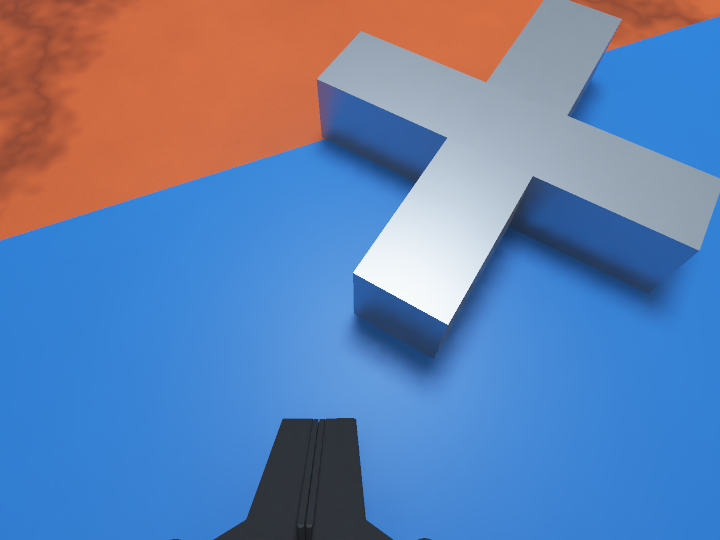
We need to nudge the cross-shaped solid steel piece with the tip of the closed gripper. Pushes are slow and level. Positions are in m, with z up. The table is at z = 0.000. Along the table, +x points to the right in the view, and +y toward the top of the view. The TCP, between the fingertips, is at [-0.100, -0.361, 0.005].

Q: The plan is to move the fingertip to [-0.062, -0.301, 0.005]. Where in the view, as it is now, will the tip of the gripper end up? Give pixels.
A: [445, 240]

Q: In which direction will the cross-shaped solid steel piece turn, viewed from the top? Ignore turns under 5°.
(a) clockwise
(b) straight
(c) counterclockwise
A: b
